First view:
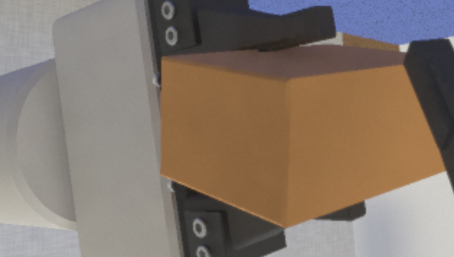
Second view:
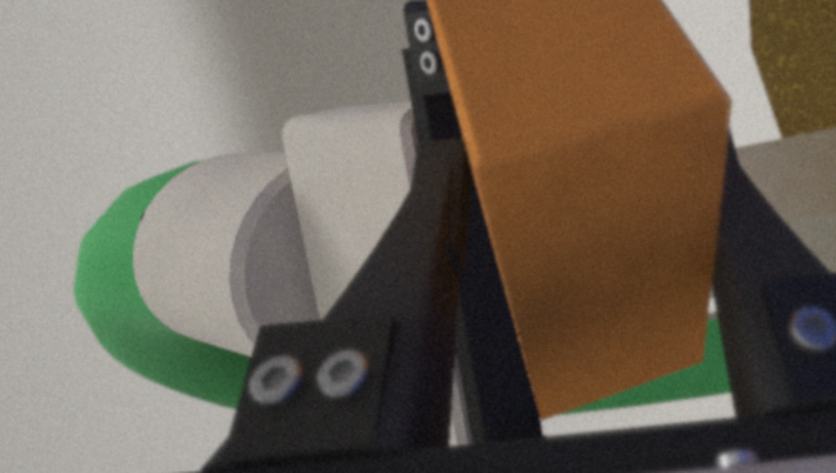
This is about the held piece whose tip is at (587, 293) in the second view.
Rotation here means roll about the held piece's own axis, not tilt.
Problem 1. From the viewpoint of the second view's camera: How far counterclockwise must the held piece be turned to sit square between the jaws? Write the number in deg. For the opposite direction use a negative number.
-15
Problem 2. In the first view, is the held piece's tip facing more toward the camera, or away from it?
Toward
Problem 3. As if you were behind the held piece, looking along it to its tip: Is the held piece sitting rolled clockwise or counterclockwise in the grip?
Counterclockwise
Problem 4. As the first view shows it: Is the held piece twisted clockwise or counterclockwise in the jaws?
Clockwise
